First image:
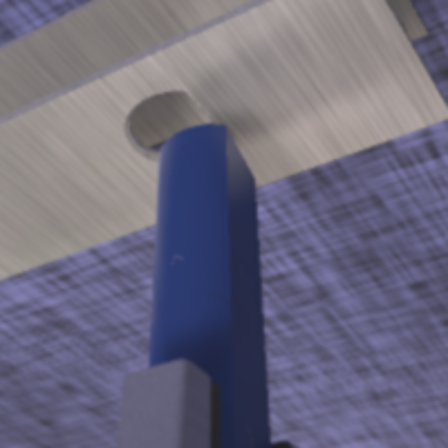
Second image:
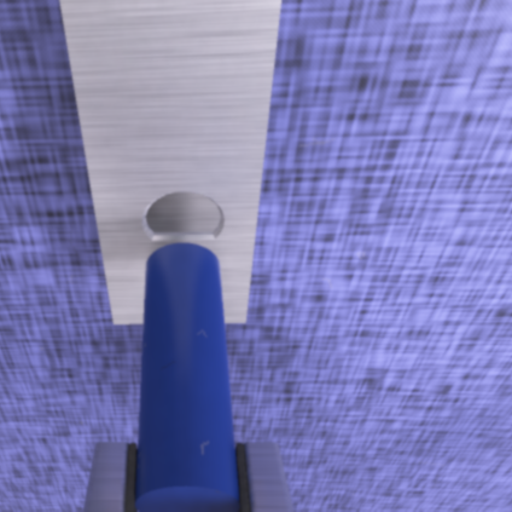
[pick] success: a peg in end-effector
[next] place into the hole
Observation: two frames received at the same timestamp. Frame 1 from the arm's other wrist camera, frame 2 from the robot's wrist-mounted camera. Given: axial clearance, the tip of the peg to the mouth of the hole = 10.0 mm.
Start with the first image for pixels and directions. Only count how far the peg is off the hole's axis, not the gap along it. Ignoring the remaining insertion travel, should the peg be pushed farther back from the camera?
Yes.

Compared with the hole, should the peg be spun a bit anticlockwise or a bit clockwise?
anticlockwise

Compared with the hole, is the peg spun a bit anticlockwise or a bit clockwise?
clockwise
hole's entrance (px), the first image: (180, 130)
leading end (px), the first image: (212, 160)
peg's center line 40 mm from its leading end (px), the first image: (214, 374)
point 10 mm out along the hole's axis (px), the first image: (179, 171)
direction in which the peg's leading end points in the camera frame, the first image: [0.03, -0.70, 0.72]
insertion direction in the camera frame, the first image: [0.03, -0.70, 0.72]
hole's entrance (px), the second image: (183, 222)
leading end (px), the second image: (182, 268)
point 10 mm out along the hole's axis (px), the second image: (183, 250)
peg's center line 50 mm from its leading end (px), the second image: (186, 465)
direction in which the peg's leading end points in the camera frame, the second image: [0.03, -0.70, 0.72]
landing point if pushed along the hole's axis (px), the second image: (182, 239)
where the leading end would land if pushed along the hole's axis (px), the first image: (211, 119)
